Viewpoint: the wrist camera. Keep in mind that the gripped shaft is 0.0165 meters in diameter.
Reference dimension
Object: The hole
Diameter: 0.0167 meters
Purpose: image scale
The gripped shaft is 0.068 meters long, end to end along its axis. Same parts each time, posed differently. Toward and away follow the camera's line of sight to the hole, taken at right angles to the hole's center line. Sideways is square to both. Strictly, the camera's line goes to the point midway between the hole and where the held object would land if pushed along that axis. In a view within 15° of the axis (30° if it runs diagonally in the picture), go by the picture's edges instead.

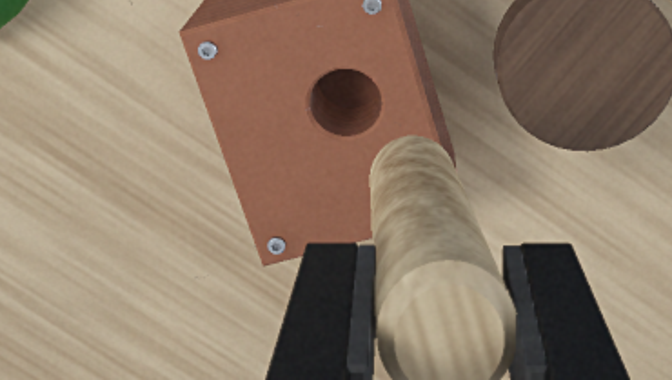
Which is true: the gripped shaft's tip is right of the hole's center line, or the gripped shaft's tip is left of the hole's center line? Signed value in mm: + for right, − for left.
+15.1
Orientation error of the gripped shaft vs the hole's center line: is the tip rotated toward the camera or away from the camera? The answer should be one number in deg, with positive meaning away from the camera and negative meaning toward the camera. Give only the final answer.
+14
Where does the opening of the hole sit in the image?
(345, 104)

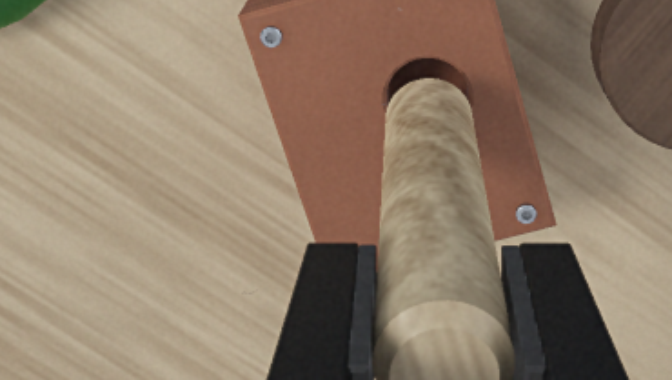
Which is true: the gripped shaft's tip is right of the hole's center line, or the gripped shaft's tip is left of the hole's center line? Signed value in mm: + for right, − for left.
0.0
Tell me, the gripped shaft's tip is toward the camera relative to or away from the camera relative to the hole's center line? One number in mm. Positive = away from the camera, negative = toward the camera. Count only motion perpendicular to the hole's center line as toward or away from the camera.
0.0
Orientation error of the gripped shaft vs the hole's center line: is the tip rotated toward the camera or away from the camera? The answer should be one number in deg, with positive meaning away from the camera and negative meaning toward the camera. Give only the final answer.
0
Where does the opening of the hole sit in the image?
(427, 98)

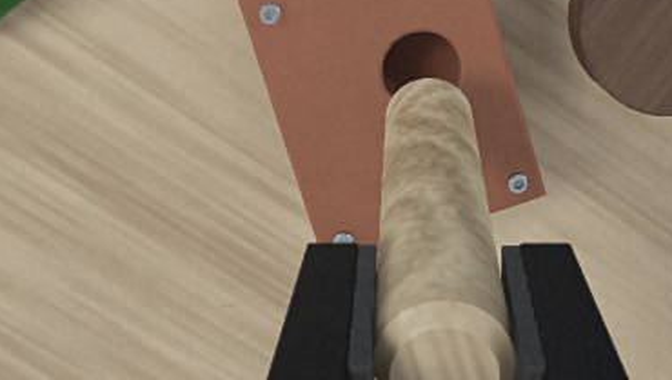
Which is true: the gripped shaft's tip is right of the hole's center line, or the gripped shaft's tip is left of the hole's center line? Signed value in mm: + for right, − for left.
-2.3
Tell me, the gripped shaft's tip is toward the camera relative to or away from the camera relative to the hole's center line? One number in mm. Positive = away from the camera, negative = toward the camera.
+3.8
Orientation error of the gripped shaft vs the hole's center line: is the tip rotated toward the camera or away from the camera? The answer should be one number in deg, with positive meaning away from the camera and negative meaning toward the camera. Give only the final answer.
-2
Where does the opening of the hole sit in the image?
(422, 71)

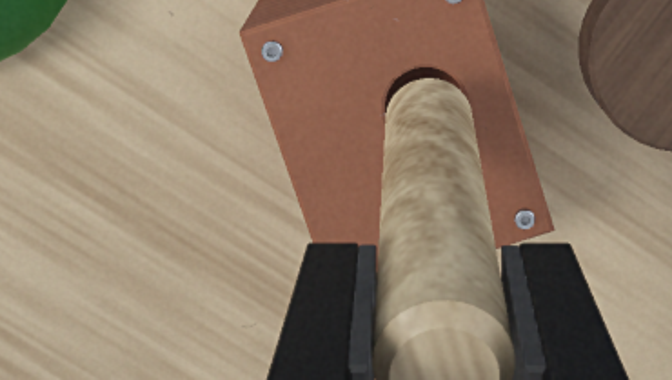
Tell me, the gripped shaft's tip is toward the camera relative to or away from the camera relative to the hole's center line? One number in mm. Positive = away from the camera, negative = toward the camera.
-2.9
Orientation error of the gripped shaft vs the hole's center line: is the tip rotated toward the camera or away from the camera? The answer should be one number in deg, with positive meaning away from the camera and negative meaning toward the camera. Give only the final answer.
-4
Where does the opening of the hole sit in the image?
(425, 107)
